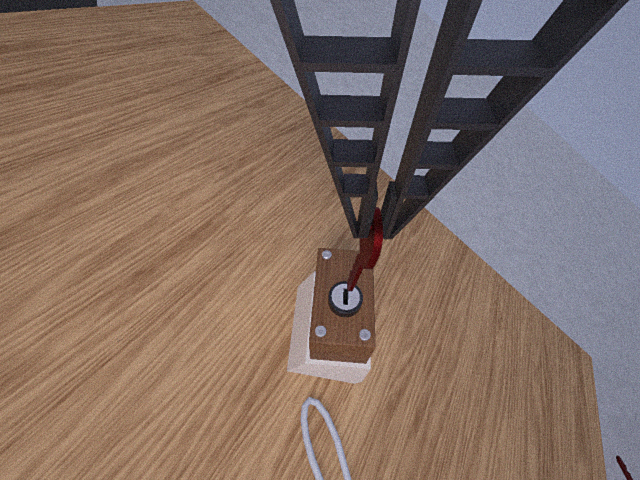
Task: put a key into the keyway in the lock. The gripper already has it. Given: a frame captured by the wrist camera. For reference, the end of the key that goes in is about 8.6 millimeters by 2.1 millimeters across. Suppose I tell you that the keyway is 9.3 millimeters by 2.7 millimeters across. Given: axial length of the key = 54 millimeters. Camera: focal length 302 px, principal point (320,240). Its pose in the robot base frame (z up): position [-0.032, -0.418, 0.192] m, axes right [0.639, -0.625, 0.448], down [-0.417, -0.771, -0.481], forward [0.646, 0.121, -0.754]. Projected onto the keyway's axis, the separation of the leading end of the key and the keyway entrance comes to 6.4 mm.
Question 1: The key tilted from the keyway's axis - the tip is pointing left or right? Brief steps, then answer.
Tip at (348,286)
50 mm back along its center line: (375,226)
If it were straight, that would be at (360,226)
The difference has a component of 14.1 px right
At about 2.7 px/mm, that's 14.1 / 2.7 = 5.2 mm
Its rear end leans asin(5.2 / 50) = 6° that way, so its tip points left
Answer: left

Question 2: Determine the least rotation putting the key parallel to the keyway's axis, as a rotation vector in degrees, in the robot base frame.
[-4, -5, 0]

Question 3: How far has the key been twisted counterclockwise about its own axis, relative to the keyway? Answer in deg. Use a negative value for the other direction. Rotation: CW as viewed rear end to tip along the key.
3

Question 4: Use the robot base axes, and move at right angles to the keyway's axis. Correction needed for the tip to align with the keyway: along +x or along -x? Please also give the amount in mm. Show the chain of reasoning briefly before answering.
Move right ≈ -0.6 mm, along [0.46, -0.77, 0.43]
Move farther from the camera ≈ -2.9 mm, along [0.84, 0.54, 0.07]
x: -0.6 × 0.46 + -2.9 × 0.84 = -2.7 mm
Answer: 2.7 mm -x

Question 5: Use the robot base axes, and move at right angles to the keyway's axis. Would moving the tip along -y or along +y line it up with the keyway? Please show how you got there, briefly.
Move right ≈ -0.6 mm, along [0.46, -0.77, 0.43]
Move farther from the camera ≈ -2.9 mm, along [0.84, 0.54, 0.07]
y: -0.6 × -0.77 + -2.9 × 0.54 = -1.1 mm
Answer: -y

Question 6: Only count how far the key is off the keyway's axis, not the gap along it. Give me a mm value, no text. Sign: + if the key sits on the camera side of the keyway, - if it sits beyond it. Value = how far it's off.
-2.9

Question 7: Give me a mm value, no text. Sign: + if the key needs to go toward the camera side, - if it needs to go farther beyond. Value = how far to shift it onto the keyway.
2.9

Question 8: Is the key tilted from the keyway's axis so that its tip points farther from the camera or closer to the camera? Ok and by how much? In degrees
2 deg closer
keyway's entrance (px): (345,296)
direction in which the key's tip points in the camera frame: [-0.12, 0.57, 0.81]
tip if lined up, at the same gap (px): (346,291)
